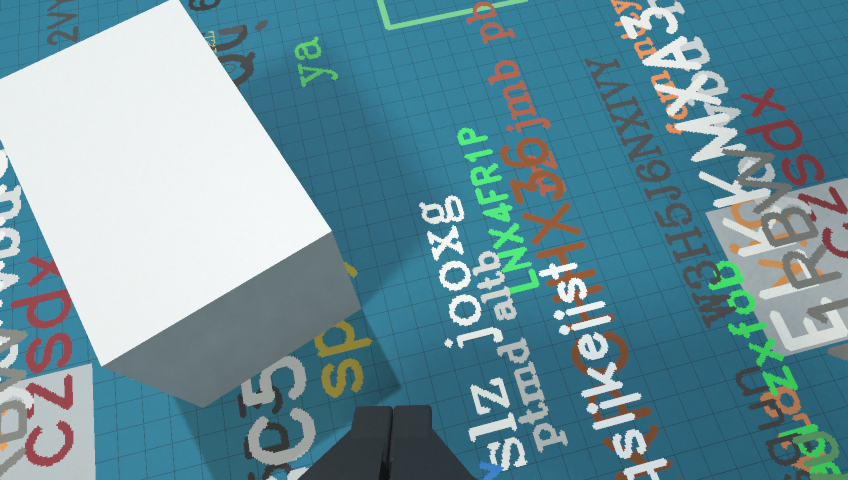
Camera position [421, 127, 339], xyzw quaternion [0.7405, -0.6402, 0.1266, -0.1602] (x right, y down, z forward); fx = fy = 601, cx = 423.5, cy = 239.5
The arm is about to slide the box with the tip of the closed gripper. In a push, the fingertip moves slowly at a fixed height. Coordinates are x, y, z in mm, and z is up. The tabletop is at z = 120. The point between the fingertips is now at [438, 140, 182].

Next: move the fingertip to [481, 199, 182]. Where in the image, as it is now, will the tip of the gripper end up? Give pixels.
[217, 235]

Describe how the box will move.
It slides along with almost no turn.

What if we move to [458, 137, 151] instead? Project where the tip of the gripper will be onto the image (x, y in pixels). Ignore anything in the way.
[420, 366]

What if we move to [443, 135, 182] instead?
[417, 403]
